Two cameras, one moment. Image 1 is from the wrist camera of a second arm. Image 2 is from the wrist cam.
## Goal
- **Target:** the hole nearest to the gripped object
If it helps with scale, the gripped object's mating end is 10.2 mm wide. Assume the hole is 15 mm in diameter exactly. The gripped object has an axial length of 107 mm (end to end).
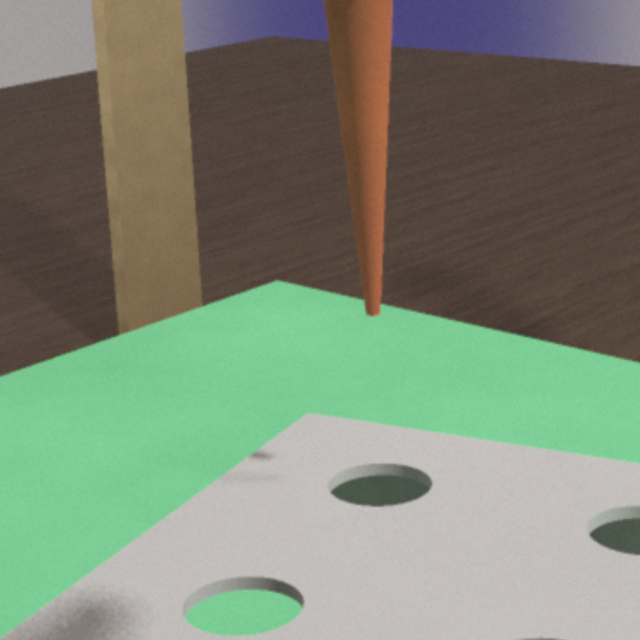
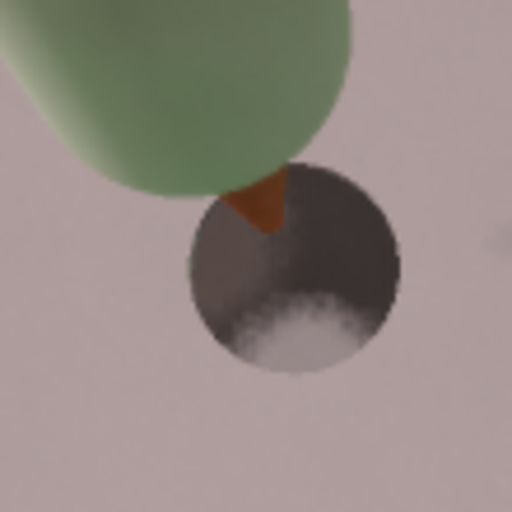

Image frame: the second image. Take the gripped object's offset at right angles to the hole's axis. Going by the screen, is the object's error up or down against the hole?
The error is down on the screen.

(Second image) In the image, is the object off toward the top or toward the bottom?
Bottom

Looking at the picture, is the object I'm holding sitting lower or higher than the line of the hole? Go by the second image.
lower
